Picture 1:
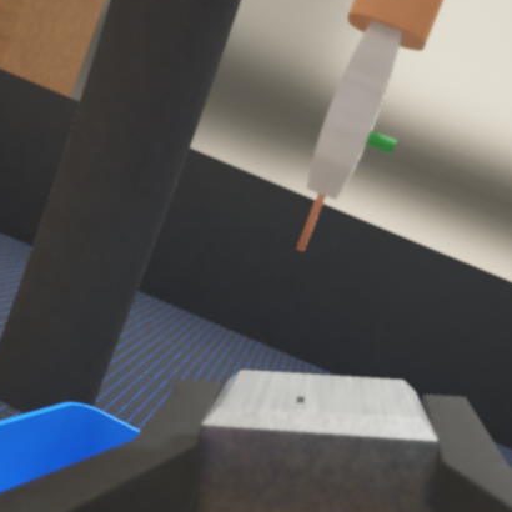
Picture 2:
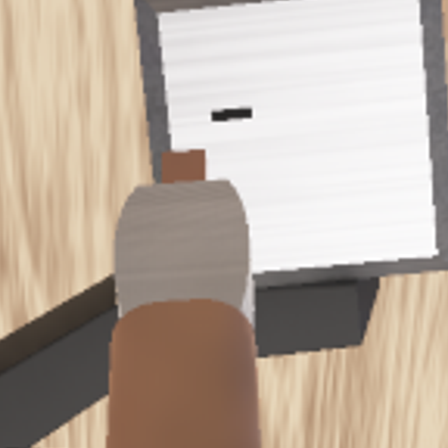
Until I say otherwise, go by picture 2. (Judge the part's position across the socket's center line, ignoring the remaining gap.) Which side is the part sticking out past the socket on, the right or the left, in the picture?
left

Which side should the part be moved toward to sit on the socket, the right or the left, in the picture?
right

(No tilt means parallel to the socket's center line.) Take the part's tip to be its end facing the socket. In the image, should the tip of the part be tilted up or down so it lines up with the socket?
down

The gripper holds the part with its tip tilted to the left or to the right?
The tip is tilted to the left.

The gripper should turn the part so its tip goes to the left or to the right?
So the tip goes to the right.

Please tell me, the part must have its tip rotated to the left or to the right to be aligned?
To the right.
